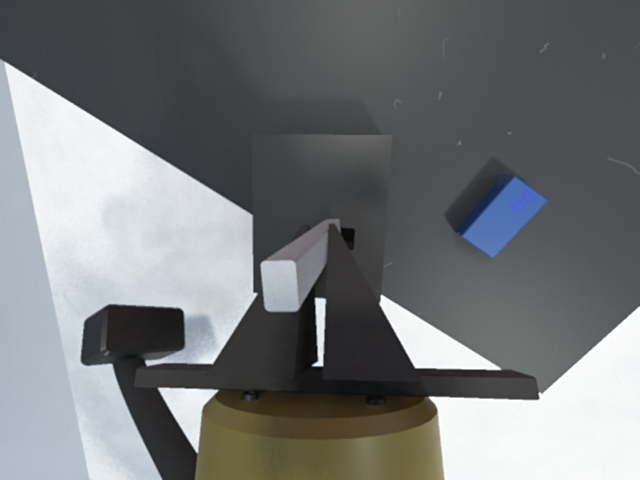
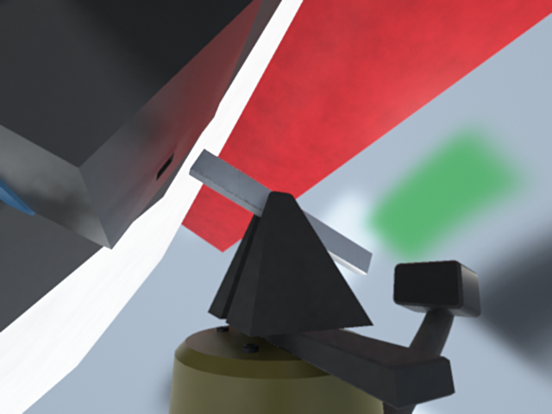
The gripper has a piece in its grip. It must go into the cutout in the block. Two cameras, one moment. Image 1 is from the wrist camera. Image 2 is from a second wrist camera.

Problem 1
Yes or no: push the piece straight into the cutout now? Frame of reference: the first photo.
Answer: No. Turn the piece 6 deg clockwise, as seen from its back end. Move the piece 6.3 mm right and 5.7 mm toward the bottom of the picture. Then guide it straight in.
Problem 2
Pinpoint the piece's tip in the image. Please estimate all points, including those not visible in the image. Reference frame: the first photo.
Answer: [332, 229]
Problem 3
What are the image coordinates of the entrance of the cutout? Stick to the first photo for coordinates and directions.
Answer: [346, 238]
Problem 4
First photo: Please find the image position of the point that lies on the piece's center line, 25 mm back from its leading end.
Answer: [325, 238]
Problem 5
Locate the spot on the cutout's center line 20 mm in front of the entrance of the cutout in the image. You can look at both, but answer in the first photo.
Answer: [344, 246]
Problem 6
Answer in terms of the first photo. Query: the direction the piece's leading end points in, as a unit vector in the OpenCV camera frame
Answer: [0.17, -0.17, 0.97]
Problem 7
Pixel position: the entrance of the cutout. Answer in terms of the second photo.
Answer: [165, 166]
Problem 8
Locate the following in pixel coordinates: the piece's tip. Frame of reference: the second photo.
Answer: [196, 161]
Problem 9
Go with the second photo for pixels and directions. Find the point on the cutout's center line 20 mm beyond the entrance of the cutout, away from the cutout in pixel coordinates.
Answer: [210, 193]
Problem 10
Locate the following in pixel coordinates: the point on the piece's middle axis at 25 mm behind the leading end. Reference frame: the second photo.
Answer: [251, 195]
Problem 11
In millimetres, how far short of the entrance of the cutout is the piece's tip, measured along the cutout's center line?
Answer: 8.9 mm
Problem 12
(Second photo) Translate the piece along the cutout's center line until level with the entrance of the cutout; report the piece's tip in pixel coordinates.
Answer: [175, 148]
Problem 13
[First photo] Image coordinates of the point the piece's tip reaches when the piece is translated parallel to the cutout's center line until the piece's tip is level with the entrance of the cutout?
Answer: [334, 227]
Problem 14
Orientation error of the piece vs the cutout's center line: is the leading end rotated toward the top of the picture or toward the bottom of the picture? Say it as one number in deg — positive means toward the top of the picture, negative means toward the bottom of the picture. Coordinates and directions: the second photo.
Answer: -1
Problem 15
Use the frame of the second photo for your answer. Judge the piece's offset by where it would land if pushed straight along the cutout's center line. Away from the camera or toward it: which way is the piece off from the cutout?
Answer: toward
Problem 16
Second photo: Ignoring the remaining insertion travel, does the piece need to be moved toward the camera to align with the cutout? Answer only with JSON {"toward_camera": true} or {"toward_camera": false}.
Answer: {"toward_camera": false}
